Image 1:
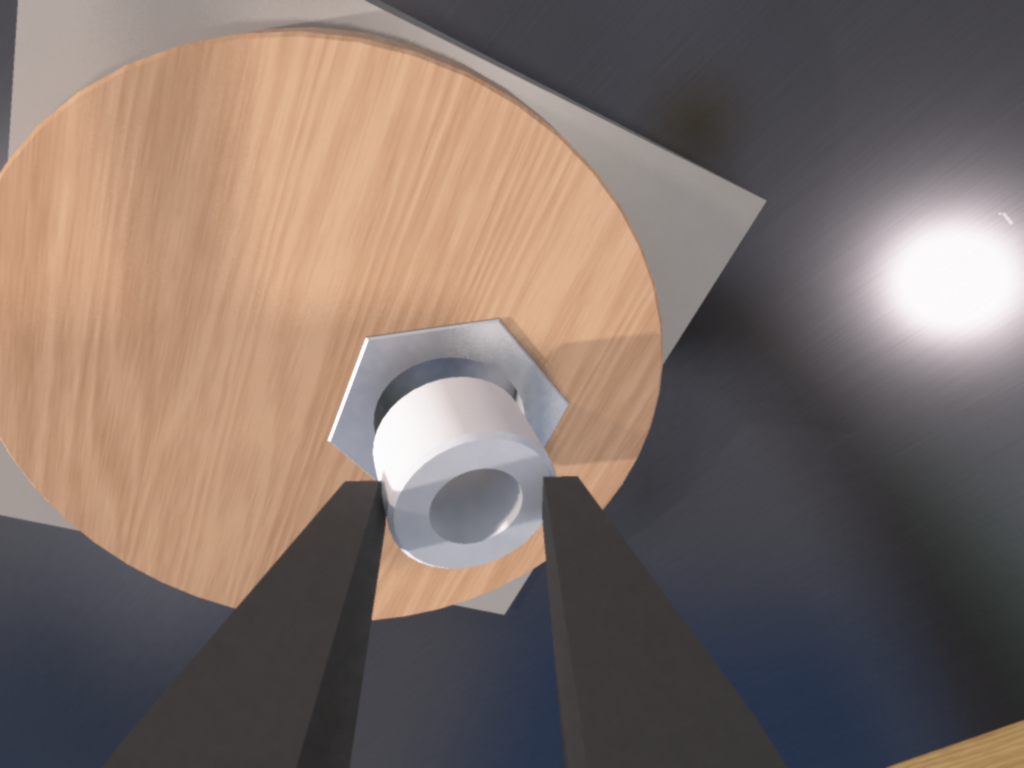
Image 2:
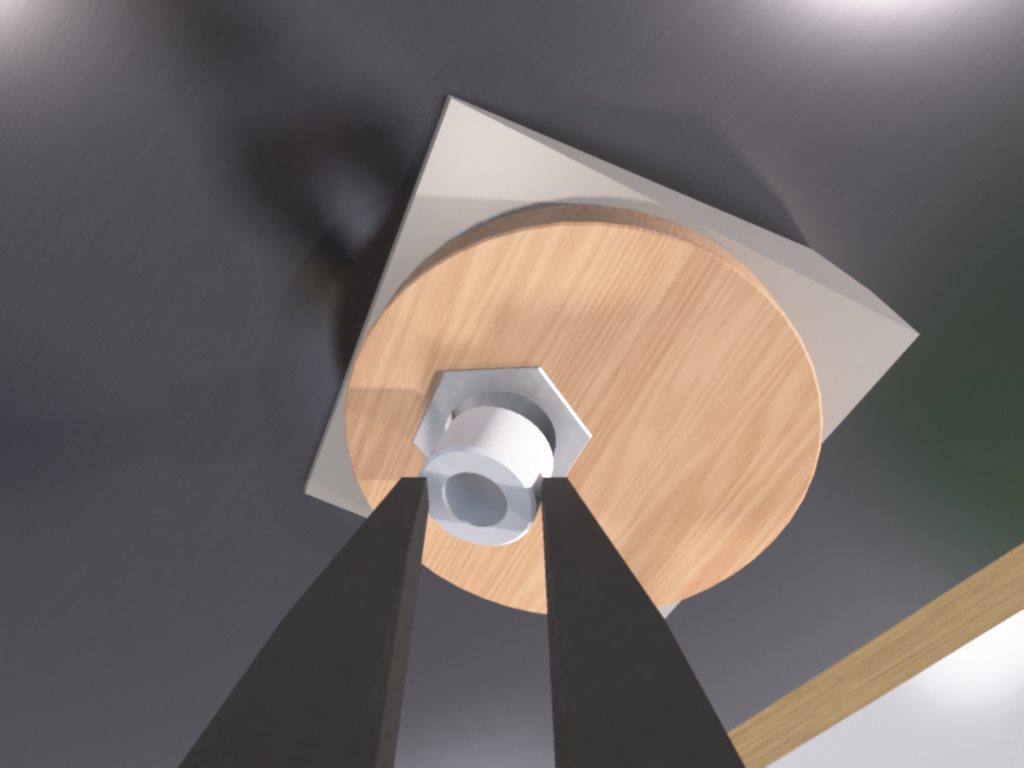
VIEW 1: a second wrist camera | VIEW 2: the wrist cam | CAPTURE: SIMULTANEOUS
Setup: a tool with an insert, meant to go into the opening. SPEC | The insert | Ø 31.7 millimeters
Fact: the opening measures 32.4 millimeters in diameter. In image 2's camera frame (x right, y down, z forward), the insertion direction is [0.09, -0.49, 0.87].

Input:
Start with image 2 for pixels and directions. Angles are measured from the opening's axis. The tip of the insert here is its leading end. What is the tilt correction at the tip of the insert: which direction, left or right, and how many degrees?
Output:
Left, 10°
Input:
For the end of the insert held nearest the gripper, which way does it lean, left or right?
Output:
left
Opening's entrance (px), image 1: (450,423)
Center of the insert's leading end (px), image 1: (451,444)
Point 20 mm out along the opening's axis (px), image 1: (454,483)
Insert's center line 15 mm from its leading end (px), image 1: (470,490)
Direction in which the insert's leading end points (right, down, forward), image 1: [-0.30, -0.50, 0.81]
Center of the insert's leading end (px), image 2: (497,455)
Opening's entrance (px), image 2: (500,439)
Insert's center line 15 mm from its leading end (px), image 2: (480,488)
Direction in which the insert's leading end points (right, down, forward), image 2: [0.27, -0.48, 0.83]
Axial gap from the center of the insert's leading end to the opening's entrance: 7.7 mm
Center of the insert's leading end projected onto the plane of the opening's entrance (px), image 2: (500,439)
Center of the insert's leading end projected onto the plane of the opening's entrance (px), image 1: (450,422)
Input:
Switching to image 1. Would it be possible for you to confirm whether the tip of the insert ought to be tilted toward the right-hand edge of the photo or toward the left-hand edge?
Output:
It ought to be tilted toward the right-hand edge.
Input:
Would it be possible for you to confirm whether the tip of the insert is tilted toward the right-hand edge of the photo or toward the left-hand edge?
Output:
It is tilted toward the left-hand edge.
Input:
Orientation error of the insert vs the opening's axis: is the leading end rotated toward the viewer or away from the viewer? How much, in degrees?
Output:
0°
